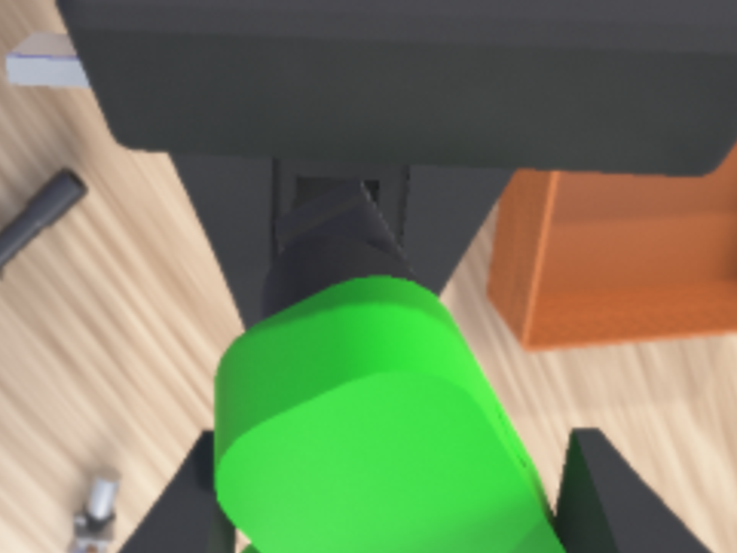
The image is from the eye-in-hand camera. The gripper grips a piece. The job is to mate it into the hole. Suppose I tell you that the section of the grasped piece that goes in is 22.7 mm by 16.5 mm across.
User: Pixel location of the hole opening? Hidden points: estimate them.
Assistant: [333, 230]
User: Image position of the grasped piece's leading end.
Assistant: [343, 235]
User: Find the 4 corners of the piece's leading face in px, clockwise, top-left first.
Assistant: [293, 216], [352, 185], [391, 253], [335, 280]
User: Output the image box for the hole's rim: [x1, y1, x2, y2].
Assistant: [290, 176, 379, 280]
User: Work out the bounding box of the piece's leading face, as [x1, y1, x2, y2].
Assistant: [293, 185, 391, 280]
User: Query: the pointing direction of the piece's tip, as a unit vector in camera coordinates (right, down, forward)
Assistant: [-0.08, -0.64, 0.77]
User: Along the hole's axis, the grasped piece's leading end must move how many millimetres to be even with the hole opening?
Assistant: 23.2 mm
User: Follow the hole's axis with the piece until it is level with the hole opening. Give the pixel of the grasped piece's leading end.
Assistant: [345, 178]
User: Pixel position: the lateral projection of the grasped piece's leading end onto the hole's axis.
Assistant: [330, 289]
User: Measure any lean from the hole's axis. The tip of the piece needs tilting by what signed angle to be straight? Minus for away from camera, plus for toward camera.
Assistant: -2°
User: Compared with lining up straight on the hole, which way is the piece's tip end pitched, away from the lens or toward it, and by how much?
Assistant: Toward the lens, 2°
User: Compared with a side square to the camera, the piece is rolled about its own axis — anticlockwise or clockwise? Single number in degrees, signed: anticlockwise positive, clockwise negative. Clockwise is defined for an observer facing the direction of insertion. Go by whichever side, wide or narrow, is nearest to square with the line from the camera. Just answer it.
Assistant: 17
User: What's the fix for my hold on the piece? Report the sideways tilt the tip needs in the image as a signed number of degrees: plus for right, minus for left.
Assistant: 7°
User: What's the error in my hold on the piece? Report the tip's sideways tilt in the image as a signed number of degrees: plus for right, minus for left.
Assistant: -7°
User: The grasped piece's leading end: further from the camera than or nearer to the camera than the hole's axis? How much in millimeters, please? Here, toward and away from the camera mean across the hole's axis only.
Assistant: Nearer, 11.7 mm
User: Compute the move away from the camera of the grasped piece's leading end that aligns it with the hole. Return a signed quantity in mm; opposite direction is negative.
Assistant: 11.7
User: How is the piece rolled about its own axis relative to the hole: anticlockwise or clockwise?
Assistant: Anticlockwise
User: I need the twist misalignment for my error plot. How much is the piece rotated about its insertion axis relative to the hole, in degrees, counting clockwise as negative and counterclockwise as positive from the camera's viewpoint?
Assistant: 31°
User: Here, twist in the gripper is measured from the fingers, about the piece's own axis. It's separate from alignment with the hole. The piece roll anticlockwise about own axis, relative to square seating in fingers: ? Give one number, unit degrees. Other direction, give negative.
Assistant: 27
